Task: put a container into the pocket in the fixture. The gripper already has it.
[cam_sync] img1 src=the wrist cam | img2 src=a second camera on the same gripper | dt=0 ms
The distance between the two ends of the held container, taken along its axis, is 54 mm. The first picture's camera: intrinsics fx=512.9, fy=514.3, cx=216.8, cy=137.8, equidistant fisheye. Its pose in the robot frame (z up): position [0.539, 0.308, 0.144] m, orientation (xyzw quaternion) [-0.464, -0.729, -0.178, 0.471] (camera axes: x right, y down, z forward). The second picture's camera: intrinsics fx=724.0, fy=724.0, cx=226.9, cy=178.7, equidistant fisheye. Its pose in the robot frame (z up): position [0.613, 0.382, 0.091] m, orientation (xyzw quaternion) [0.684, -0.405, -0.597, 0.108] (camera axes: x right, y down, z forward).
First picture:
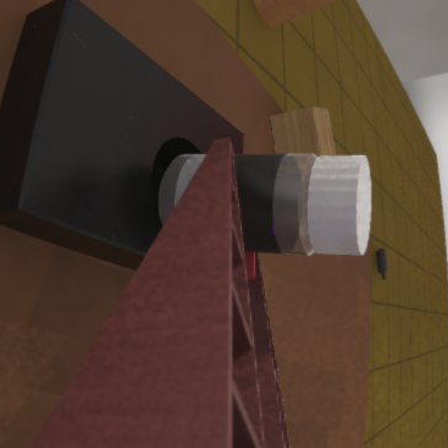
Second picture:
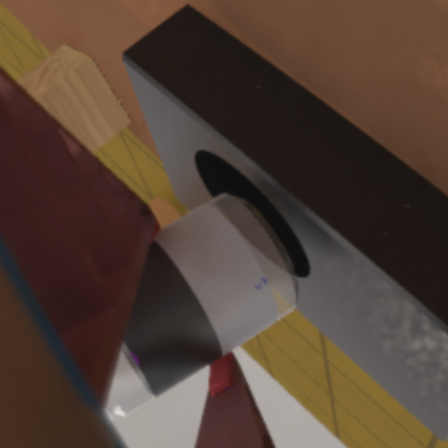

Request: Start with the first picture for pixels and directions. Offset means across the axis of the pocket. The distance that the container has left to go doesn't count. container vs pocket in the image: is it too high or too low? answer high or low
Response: low
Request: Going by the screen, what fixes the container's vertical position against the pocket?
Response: Bring it higher
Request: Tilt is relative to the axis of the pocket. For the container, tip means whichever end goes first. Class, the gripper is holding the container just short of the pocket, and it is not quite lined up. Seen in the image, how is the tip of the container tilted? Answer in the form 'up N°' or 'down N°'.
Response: up 9°
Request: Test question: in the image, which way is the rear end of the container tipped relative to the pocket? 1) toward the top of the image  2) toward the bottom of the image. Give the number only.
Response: 2
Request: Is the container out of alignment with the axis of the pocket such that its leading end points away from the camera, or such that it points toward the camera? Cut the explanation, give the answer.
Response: toward
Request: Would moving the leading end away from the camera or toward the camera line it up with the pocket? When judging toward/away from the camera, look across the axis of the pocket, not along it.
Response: away
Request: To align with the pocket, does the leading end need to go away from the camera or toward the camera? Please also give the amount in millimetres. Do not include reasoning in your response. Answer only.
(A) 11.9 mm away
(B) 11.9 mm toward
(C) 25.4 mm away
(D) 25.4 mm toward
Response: A
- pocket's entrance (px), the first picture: (185,192)
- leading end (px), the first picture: (178,200)
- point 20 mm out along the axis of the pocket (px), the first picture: (240,183)
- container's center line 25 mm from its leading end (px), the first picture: (258,203)
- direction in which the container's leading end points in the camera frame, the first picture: [-0.91, 0.02, 0.42]
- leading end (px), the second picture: (264,248)
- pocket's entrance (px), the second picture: (250,215)
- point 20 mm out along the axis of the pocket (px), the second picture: (180,277)
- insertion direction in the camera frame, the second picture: [0.73, -0.63, 0.26]
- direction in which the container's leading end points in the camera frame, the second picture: [0.83, -0.48, 0.29]
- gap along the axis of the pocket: 5.1 mm
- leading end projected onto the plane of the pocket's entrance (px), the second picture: (282,231)
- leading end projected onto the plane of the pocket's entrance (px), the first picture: (164,202)
